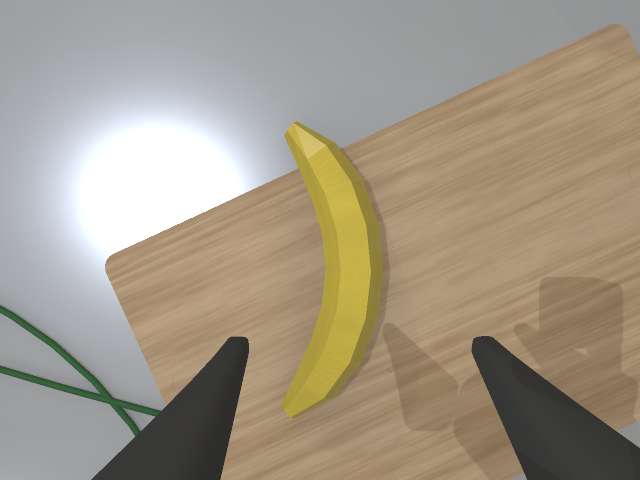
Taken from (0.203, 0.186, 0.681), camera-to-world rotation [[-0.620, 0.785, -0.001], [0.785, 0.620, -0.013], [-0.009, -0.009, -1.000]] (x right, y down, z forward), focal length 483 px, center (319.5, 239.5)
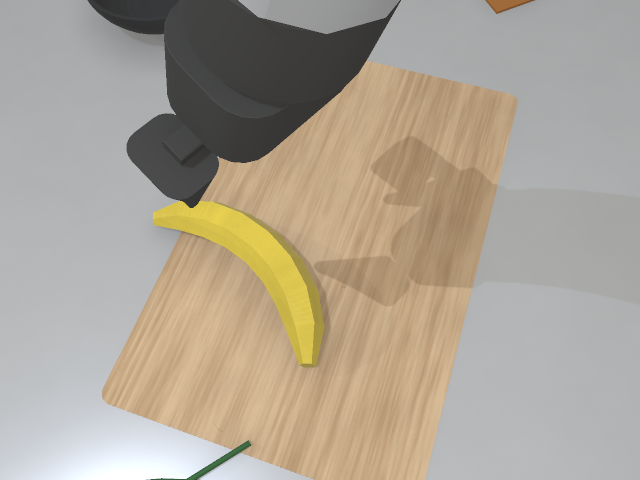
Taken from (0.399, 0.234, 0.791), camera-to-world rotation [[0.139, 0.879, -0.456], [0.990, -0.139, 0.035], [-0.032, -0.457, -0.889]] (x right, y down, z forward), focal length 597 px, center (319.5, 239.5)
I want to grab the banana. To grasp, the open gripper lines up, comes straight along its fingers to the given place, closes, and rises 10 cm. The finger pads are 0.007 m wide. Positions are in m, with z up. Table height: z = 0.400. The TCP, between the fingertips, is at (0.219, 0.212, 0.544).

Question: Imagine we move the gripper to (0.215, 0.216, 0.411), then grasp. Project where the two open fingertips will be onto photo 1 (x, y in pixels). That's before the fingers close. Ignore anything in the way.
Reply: (297, 293) and (410, 293)

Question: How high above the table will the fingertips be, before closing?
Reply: 0.011 m

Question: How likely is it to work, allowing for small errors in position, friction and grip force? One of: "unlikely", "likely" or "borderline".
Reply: likely

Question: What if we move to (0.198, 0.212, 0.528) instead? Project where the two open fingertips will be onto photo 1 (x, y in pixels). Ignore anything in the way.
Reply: (298, 282) and (497, 282)

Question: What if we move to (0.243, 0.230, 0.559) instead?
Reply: (238, 478) and (489, 478)

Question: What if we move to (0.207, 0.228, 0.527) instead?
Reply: (319, 335) and (517, 335)

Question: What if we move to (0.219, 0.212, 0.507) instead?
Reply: (265, 323) and (440, 323)
